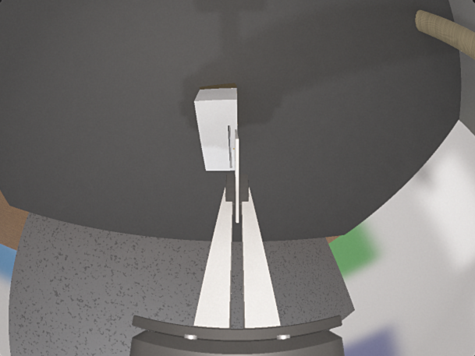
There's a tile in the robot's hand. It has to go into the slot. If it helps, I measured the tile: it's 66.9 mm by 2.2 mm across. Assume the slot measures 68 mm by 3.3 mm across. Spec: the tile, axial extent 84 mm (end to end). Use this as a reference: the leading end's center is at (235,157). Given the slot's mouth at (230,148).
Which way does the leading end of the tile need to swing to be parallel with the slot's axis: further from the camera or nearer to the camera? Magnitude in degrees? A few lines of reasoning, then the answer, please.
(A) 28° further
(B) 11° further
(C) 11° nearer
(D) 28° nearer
If it were straight, the tile would be seen about 42° from end-on
It's seen about 14° from end-on
Its rear end leans 42 - 14 = 28° nearer to the camera, so its leading end points further from the camera
=> D
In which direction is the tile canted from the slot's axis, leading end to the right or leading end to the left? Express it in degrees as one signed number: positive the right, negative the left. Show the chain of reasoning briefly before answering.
Leading end at (235,157)
50 mm back along its center line: (236,170)
If it were straight, that would be at (235,191)
The difference has a component of 0.1 px to the right
At about 1.06 px/mm, that's 0.1 / 1.06 = 0.1 mm
Its rear end leans asin(0.1 / 50) = 0° that way
=> 0
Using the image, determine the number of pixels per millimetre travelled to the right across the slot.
0.8
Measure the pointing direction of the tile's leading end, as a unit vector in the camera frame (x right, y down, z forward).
[-0.02, -0.35, 0.94]
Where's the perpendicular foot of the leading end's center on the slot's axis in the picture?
(229,157)
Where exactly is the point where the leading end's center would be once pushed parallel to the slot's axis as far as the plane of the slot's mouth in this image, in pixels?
(235,148)
